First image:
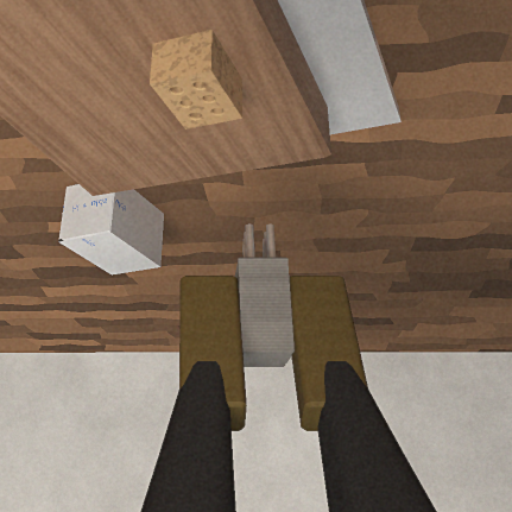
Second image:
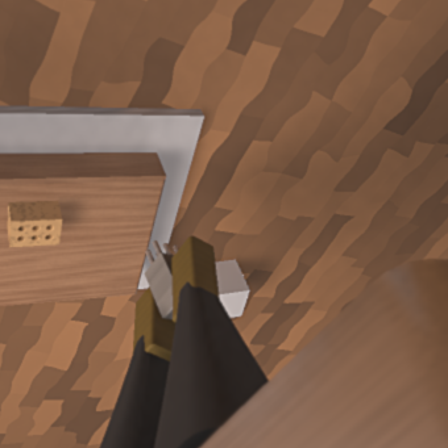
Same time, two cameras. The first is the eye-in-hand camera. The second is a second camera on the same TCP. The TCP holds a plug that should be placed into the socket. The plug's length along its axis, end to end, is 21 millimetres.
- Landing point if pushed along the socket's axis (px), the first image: (257,199)
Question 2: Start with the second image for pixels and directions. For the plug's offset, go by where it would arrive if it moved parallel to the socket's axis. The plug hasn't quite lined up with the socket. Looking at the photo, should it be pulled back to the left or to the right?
It should be pulled back to the left.
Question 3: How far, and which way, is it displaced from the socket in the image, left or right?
30 mm right
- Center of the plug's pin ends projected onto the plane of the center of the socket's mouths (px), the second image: (155,232)
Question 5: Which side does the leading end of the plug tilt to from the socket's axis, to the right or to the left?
Left
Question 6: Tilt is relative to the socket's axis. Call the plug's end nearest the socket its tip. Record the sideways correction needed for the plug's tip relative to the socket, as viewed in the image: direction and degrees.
Right, 4.2°
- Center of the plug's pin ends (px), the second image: (161,249)
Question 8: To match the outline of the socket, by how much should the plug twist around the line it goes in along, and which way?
Anticlockwise, 23.2°.
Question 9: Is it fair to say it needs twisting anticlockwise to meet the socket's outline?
Yes
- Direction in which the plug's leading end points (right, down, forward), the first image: [0.00, -0.87, 0.50]
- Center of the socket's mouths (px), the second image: (35,233)
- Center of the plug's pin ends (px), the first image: (258,232)
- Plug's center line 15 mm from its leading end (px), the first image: (262,320)
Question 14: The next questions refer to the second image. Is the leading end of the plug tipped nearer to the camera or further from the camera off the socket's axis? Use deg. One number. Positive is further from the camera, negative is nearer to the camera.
-0.7
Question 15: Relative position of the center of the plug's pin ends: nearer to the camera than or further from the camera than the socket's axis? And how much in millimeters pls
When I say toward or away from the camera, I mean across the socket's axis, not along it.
11 mm further
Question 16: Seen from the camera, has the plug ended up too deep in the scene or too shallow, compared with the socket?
Too deep
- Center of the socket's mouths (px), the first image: (197,101)
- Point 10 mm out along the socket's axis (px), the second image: (40,262)
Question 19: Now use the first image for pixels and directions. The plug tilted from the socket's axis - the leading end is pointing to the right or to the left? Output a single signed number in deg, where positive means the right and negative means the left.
-2.0
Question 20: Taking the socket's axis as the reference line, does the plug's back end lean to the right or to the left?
Right
